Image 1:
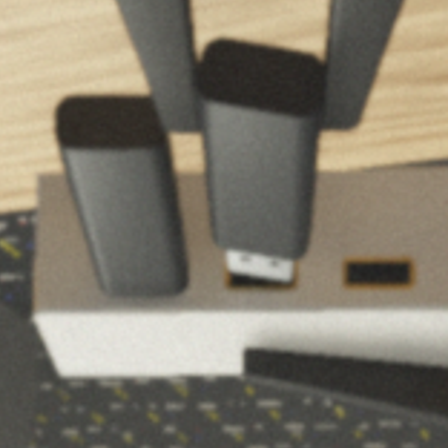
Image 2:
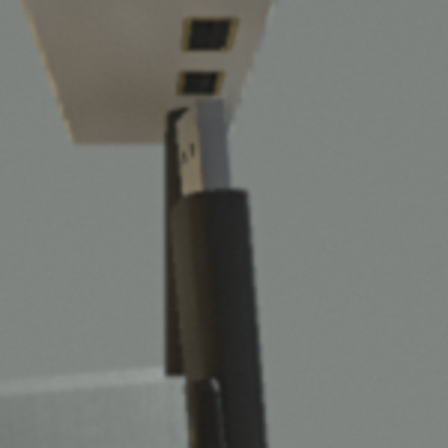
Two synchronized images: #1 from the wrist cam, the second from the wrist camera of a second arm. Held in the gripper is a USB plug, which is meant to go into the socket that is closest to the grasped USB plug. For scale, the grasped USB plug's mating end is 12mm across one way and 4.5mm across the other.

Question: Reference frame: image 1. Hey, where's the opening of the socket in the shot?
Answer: (261, 274)
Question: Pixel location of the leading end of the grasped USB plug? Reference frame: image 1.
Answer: (262, 263)
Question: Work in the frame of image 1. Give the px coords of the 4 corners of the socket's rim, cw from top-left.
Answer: (229, 262), (293, 262), (294, 286), (229, 286)
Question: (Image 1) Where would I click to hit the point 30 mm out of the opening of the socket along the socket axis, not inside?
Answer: (260, 170)
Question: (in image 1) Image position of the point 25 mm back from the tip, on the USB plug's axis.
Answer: (261, 192)
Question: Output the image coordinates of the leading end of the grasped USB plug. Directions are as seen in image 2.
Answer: (199, 110)
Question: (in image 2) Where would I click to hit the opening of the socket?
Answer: (200, 83)
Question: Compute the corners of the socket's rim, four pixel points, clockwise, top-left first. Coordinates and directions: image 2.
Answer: (184, 71), (219, 71), (214, 94), (181, 94)
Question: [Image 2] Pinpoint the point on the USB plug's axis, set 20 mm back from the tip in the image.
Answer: (212, 255)
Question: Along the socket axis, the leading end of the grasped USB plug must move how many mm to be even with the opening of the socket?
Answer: 4 mm
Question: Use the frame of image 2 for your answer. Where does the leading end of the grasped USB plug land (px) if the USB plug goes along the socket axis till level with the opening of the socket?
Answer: (200, 83)
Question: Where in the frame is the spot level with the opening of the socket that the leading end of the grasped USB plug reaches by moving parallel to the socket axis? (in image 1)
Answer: (262, 274)
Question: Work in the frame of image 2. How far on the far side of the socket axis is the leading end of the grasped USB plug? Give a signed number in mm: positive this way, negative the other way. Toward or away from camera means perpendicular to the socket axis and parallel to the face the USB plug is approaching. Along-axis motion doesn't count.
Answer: 0
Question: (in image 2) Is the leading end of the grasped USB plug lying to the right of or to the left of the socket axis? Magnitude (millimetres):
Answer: 0 mm
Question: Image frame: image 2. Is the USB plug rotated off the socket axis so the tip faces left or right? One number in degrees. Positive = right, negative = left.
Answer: -6
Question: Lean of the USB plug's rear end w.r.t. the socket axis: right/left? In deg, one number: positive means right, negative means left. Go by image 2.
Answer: +6
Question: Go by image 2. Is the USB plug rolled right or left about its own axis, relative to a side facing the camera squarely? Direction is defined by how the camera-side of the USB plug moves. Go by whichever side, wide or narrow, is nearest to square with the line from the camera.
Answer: right
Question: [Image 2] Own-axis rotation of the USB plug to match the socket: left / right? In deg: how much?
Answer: left, 10°
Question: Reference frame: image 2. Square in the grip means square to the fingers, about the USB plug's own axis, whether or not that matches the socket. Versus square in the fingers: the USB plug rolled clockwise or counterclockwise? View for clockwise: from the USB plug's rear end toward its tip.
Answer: clockwise
